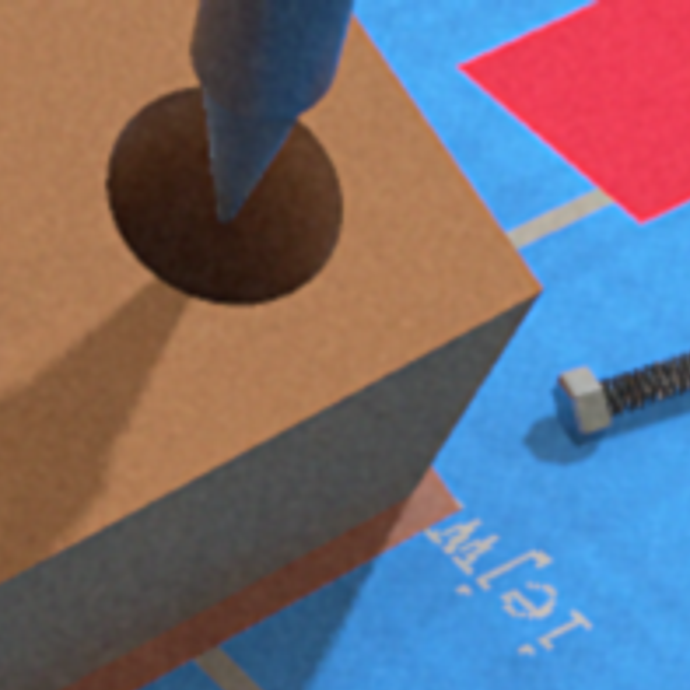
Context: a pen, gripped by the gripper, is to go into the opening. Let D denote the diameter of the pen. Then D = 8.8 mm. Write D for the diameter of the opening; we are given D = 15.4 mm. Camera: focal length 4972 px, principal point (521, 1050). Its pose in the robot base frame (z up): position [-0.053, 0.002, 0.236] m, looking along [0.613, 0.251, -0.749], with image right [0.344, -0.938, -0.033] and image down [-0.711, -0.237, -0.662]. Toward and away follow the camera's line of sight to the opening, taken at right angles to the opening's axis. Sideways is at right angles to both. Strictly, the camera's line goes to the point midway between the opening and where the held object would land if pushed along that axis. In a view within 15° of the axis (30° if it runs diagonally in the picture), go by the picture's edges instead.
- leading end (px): (225, 216)
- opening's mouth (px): (225, 195)
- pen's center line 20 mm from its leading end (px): (262, 59)
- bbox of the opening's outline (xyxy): [106, 85, 343, 305]
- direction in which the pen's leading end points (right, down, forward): [-0.17, 0.31, 0.94]
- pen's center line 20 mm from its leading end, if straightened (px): (300, 64)
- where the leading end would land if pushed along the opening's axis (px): (220, 227)
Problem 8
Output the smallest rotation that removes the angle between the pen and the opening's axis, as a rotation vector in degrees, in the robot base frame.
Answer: [6, 2, 3]
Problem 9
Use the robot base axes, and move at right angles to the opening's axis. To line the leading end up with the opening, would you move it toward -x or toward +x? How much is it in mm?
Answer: +x, 2 mm
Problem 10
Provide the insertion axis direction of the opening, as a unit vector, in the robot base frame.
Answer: [0.26, 0.42, -0.87]
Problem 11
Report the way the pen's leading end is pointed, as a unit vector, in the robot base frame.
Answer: [0.30, 0.32, -0.90]
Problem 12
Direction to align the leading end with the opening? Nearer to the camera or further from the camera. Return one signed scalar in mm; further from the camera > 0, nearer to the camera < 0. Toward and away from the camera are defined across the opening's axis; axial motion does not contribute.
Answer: 2
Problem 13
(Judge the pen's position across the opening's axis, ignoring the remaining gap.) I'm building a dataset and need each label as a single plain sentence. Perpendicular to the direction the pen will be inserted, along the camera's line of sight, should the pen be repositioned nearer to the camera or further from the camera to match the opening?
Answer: It should be repositioned further from the camera.
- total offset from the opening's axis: 2 mm
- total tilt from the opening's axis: 6°
